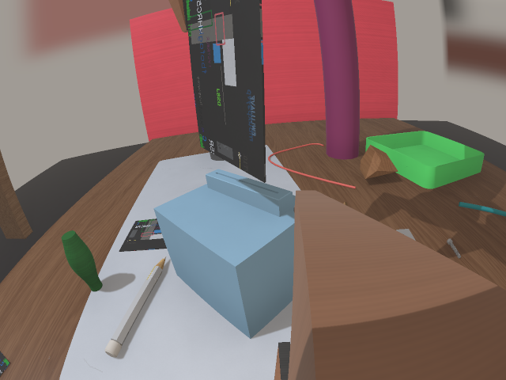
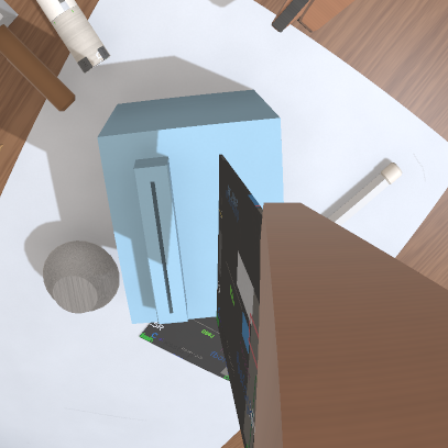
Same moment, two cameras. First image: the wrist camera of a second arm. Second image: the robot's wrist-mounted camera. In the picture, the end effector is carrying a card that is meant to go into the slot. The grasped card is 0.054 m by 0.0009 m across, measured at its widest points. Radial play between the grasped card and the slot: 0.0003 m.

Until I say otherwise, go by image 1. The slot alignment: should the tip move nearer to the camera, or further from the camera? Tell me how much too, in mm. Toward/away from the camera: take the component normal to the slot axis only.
further, 23 mm

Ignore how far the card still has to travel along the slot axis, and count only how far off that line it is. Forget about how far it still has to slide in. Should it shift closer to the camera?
No

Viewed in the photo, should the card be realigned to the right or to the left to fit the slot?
Right

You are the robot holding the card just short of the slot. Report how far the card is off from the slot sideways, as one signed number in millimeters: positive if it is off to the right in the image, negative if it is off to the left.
-7 mm

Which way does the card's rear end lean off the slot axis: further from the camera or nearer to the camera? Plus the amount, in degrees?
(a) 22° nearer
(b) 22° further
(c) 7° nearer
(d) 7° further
c

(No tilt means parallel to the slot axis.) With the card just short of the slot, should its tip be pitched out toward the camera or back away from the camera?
Out toward the camera

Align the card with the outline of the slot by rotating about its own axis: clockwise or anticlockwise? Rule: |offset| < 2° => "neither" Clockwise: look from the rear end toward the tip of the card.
anticlockwise

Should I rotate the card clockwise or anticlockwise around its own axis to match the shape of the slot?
anticlockwise

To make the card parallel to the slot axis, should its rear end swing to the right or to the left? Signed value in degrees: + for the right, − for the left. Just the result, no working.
-3

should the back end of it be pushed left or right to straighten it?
left
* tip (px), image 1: (228, 161)
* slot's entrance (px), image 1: (243, 181)
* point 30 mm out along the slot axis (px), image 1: (237, 133)
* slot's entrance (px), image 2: (162, 252)
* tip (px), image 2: (219, 241)
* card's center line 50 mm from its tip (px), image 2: (246, 323)
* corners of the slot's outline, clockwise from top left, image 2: (150, 184), (154, 183), (173, 311), (169, 311)
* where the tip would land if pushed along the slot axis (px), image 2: (214, 212)
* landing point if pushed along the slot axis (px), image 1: (233, 200)
